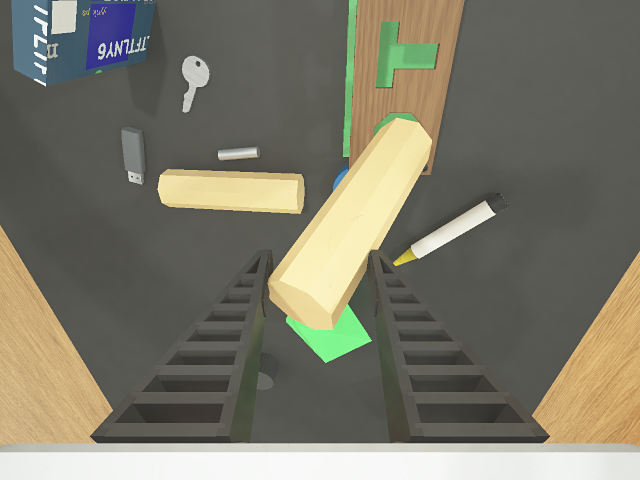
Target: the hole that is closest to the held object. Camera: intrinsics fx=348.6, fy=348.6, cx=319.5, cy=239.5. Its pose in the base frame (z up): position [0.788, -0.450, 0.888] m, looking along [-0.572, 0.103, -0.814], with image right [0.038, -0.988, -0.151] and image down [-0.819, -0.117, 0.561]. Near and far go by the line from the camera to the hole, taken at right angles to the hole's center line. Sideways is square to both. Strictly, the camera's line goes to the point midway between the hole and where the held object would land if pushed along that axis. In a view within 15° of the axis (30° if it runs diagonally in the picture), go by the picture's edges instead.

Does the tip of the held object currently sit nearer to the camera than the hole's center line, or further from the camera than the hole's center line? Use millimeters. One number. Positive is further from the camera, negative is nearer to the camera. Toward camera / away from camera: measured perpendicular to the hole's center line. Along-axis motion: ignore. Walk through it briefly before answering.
Leading end at (404, 143), hole at (397, 137)
Gap along the axis ≈ 25.7 mm
Pushed straight in, it lands at (396, 130)
Its miss has a component of 7.1 px nearer to the camera
Scale that way ≈ 1.44 px/mm
Offset = 7.1 / 1.44 = 4.9 mm
Answer: -4.9
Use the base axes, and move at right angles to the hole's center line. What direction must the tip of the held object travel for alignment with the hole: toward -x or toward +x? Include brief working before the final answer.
Move to the right ≈ -1.7 mm, along [0.60, -0.79, -0.12]
Move further from the camera ≈ 4.9 mm, along [-0.80, -0.60, -0.09]
x: -1.7 × 0.6 + 4.9 × -0.8 = -4.9 mm
Answer: -x
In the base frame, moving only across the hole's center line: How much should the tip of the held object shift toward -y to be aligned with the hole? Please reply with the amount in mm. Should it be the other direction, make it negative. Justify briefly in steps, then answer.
Move to the right ≈ -1.7 mm, along [0.60, -0.79, -0.12]
Move further from the camera ≈ 4.9 mm, along [-0.80, -0.60, -0.09]
y: -1.7 × -0.79 + 4.9 × -0.6 = -1.6 mm
Answer: 1.6
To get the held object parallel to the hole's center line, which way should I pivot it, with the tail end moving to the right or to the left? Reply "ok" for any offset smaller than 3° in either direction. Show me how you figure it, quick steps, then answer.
Leading end at (404, 143)
50 mm back along its center line: (369, 197)
If it were straight, that would be at (425, 180)
The difference has a component of 58.4 px to the left
At about 2.1 px/mm, that's 58.4 / 2.1 = 27.8 mm
Its tail end leans asin(27.8 / 50) = 34° that way, so its leading end points to the right
Answer: Right
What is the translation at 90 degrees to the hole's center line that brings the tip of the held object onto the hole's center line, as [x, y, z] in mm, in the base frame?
[-5.0, -1.6, -0.2]
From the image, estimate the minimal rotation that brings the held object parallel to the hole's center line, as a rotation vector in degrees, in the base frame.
[29, 18, 3]
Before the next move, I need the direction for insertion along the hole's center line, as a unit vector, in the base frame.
[-0.01, 0.15, -0.99]
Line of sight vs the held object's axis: 38°
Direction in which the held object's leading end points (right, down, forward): [0.49, -0.70, 0.53]
